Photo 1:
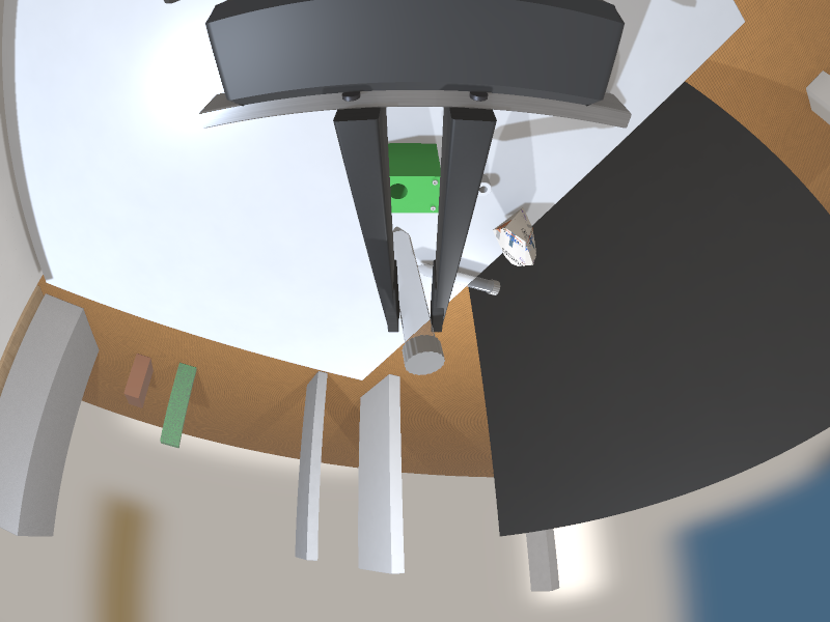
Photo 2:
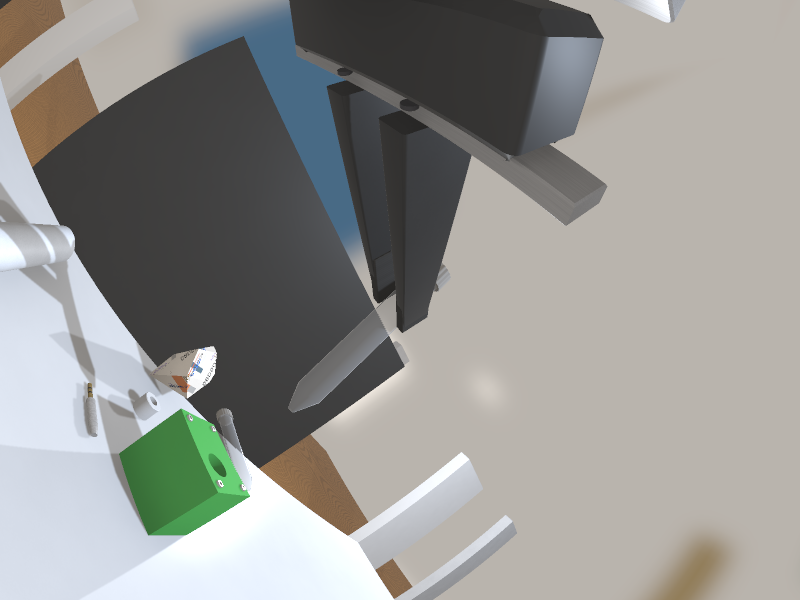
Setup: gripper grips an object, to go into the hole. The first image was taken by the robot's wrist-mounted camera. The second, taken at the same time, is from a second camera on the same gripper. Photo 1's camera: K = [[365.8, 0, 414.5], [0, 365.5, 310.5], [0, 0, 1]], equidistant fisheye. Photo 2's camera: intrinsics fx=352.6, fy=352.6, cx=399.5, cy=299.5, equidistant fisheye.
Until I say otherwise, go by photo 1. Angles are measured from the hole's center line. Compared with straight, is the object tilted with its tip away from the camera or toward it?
It's tilted with its tip away from the camera.

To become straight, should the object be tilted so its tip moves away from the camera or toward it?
It should be tilted so its tip moves toward the camera.

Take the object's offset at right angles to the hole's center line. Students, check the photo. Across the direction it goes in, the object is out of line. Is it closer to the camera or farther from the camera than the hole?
Closer

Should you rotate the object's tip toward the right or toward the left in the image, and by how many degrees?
Toward the right, 7°

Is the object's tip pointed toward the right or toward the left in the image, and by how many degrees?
Toward the left, 7°

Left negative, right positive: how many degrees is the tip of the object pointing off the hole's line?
-7°
